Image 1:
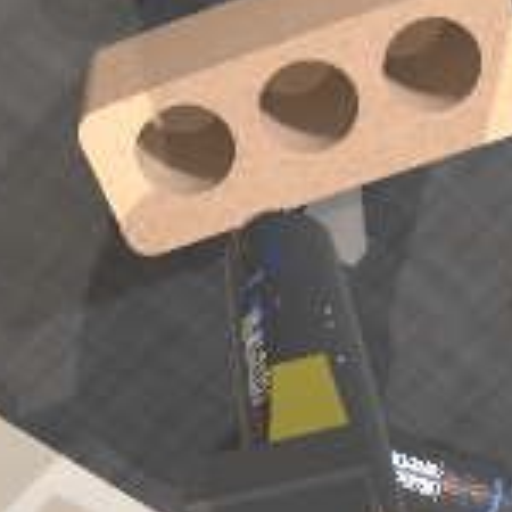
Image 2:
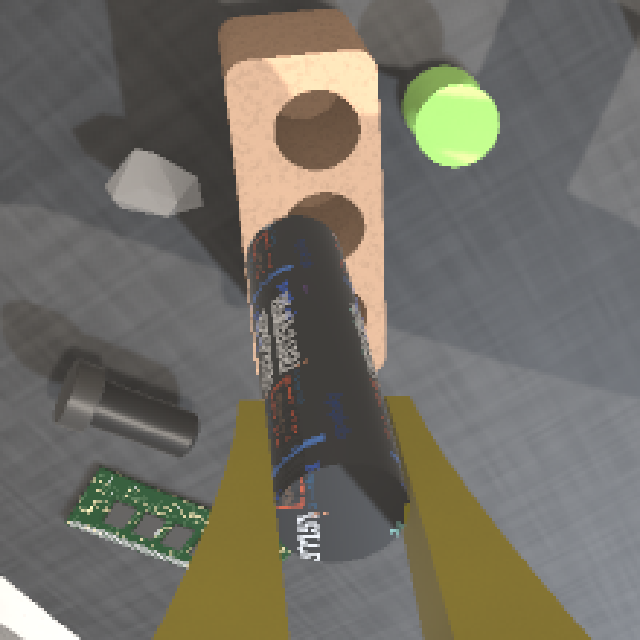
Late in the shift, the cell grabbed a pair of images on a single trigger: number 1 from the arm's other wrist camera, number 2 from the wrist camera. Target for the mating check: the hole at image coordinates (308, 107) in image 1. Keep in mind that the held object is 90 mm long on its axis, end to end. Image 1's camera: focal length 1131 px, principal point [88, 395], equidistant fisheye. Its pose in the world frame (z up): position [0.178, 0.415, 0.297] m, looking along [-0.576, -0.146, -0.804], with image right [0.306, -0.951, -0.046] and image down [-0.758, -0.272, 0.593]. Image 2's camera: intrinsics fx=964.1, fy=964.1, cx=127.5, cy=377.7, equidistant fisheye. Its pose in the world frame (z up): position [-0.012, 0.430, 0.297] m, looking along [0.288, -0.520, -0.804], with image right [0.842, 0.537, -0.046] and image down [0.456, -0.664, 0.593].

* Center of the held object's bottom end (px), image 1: [280, 259]
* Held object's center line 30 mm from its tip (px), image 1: [295, 337]
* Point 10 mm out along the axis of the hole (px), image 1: [314, 123]
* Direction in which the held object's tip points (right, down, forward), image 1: [0.05, -0.59, 0.80]
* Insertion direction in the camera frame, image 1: [0.05, -0.59, 0.80]
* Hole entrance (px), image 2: [324, 229]
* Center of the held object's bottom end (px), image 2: [294, 258]
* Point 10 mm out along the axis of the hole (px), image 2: [328, 245]
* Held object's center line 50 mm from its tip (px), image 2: [317, 379]
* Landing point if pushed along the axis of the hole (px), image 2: [278, 184]
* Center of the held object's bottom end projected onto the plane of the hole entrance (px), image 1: [262, 172]
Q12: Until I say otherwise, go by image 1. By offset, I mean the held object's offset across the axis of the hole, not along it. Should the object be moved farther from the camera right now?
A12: No
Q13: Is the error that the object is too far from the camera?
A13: Yes
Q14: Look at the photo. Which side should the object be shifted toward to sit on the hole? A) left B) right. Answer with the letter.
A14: B
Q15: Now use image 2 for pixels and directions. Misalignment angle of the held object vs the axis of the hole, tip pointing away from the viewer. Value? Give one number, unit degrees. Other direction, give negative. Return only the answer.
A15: 0
